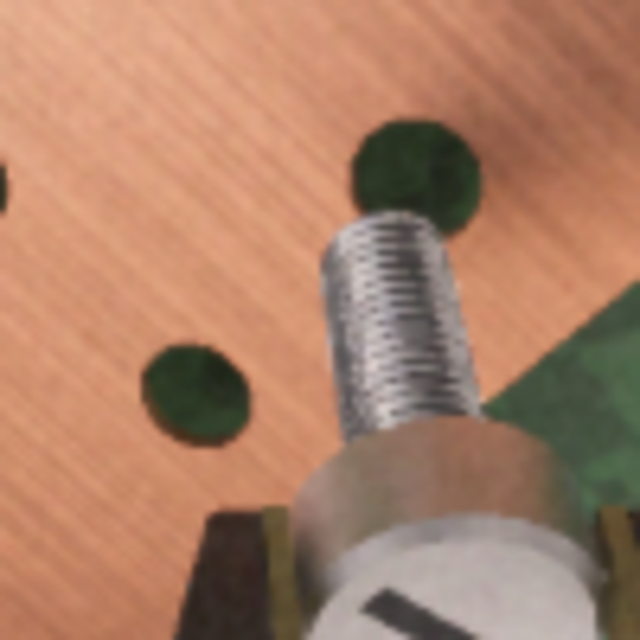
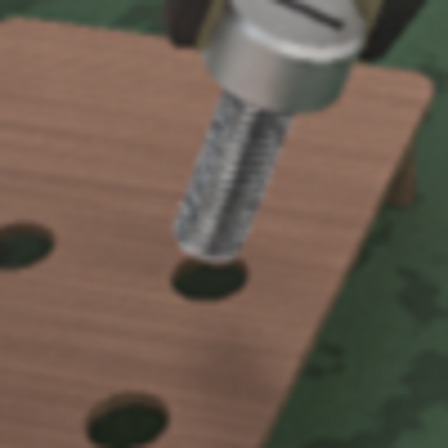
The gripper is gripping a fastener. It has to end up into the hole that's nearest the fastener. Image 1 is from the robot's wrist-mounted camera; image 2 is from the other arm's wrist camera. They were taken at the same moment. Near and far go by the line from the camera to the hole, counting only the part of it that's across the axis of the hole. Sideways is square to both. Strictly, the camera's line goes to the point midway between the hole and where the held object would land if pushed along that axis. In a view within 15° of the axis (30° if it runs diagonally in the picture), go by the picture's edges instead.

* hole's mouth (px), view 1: (414, 184)
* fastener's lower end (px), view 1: (382, 262)
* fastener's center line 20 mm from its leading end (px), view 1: (413, 432)
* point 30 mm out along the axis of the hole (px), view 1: (318, 364)
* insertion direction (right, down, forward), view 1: [0.34, -0.59, 0.73]
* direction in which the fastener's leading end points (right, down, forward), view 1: [0.00, -0.73, 0.69]
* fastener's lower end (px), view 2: (207, 238)
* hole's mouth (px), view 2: (209, 276)
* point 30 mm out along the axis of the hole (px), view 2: (189, 99)
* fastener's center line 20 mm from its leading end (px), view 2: (250, 124)
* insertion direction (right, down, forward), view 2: [0.00, 0.83, 0.56]
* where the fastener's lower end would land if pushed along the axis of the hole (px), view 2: (213, 288)
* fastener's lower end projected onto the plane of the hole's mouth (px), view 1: (407, 215)

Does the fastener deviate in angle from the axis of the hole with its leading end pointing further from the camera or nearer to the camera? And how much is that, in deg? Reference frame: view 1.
1° nearer

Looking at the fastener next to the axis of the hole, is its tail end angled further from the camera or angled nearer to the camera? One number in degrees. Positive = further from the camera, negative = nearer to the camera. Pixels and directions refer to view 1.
1

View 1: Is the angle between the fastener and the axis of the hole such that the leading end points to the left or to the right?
left

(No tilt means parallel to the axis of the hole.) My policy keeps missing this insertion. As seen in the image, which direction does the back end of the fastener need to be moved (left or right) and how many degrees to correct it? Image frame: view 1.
Left, 21 degrees

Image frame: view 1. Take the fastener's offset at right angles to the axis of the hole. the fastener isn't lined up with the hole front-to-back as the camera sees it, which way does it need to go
forward, toward the camera

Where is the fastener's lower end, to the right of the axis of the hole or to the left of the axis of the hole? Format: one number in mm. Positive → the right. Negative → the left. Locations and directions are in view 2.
0
